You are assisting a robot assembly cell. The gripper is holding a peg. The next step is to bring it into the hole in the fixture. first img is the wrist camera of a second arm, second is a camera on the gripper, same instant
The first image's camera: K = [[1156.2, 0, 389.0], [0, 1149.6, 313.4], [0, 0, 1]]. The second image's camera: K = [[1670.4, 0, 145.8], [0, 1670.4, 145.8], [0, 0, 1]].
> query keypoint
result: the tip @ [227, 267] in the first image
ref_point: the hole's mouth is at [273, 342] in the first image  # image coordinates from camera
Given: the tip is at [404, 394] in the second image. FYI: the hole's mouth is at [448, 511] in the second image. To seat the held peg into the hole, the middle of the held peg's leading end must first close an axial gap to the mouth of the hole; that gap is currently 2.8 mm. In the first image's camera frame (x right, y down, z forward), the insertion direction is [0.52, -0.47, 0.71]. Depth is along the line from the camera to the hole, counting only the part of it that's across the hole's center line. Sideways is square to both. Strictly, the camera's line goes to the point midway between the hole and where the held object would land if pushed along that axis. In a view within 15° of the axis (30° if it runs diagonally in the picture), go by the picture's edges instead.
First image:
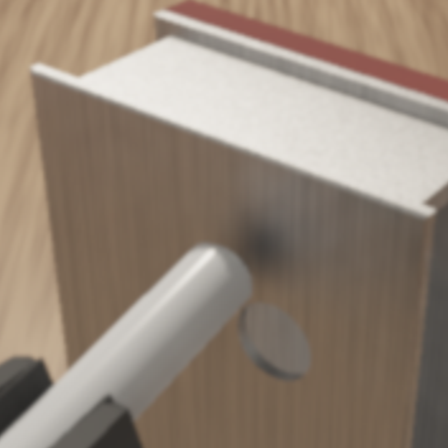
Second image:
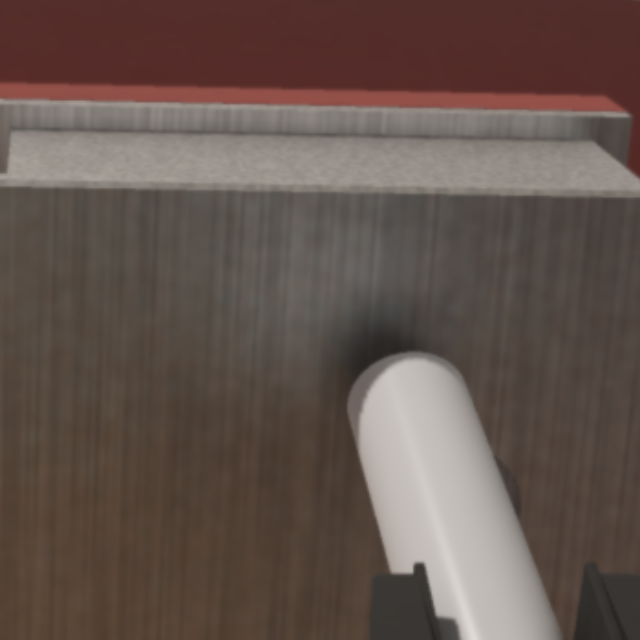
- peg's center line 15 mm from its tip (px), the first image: [145, 351]
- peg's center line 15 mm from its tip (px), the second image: [449, 532]
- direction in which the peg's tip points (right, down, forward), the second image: [-0.06, -0.46, 0.89]
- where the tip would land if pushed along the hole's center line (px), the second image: [396, 378]
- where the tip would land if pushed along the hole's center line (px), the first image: [241, 257]

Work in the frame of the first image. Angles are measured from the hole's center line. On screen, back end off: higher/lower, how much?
Lower, 8.3°

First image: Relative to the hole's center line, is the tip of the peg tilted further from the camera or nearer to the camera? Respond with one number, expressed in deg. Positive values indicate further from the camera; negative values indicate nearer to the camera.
-9.3

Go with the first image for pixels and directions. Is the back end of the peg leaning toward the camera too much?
No

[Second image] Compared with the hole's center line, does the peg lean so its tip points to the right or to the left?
right

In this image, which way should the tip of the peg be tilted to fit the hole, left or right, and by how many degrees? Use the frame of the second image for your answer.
Left, 5.5 degrees
